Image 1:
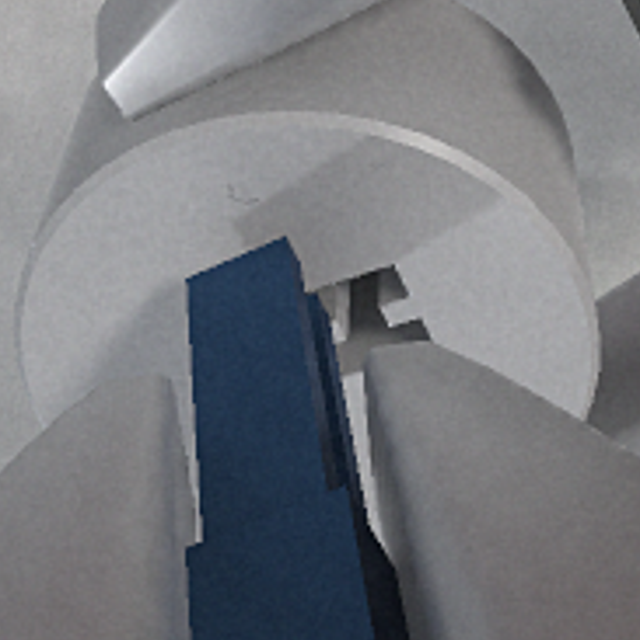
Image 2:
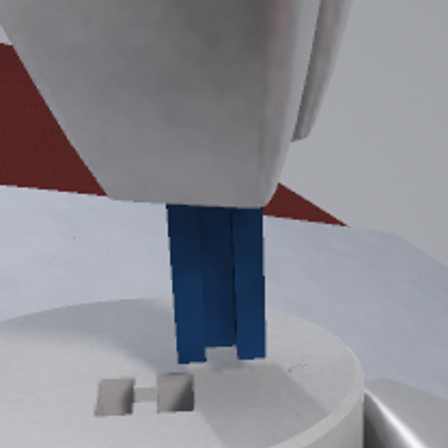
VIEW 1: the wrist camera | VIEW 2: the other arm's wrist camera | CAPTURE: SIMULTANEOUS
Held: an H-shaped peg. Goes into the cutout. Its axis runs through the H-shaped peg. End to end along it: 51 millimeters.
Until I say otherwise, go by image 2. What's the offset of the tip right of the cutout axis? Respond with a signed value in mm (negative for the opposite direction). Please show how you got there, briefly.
Tip at (219, 340), cutout at (145, 393)
Gap along the axis ≈ 3.2 mm
Pushed straight in, it lands at (221, 366)
Its miss has a component of 77.6 px right
Scale that way ≈ 9.12 px/mm
Offset = 77.6 / 9.12 = 8.5 mm
=> 8.5
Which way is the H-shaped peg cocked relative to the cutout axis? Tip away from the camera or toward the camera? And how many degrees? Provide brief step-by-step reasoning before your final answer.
Tip at (219, 340)
10 mm back along its center line: (215, 259)
If it were straight, that would be at (214, 253)
The difference has a component of 4.1 px toward the camera
At about 2.45 px/mm, that's 4.1 / 2.45 = 1.7 mm
Its tail end leans asin(1.7 / 10) = 10° that way, so its tip points away from the camera
=> 10° away
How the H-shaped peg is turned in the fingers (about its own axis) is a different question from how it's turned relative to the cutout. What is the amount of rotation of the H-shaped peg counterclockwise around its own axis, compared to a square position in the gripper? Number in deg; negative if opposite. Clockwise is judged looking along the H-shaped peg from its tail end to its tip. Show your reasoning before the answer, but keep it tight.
Across its tip, its midline runs from (177, 343) to (262, 337)
Square in the fingers, that would run from (179, 336) to (261, 344)
So it's rolled about 19° counterclockwise
=> 19
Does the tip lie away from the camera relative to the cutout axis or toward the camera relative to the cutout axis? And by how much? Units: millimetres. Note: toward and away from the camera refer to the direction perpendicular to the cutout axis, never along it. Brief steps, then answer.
Image 2: tip at (219, 340), cutout at (145, 393)
Image 1: tip at (258, 296), cutout at (362, 324)
Let g be the gap along the axis, d the offset away from image 2's camera, and s the offset to the right in image 2
s ≈ 8.5 mm
In image 2 it looks 5.2 mm out along the axis: 0.92 g + 0.39 d - 0.02 s = 5.2
In image 1 it looks -9.2 mm across the axis (right is positive): -0.9 d - 0.43 s = -9.2
Solving: g = 3.2 mm, d = 6.2 mm
=> 6.2 mm away
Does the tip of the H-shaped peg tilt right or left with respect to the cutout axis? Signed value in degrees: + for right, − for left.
0
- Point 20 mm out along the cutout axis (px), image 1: (354, 476)
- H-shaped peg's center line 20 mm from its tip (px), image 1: (276, 438)
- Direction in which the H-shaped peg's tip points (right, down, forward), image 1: [-0.11, -0.55, 0.83]
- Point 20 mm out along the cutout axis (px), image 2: (129, 209)
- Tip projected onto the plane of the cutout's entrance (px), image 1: (261, 275)
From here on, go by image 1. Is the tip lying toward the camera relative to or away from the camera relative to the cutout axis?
Toward
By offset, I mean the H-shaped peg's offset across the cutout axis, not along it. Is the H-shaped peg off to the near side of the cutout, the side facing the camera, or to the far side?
near
